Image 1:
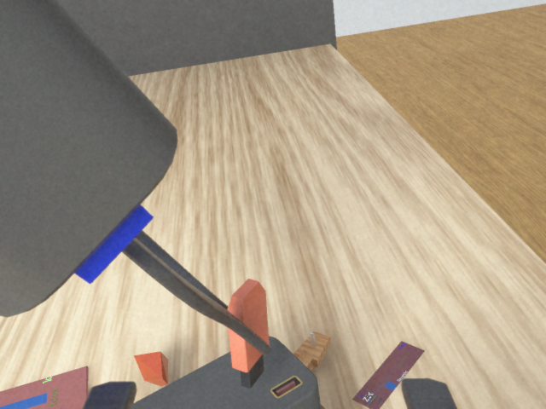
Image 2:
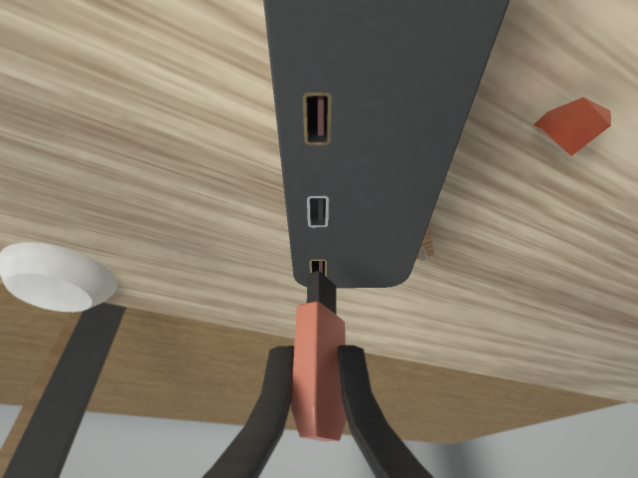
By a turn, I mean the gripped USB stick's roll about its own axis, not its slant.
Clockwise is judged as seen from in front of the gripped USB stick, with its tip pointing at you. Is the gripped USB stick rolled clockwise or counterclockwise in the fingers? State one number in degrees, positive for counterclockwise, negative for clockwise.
-29
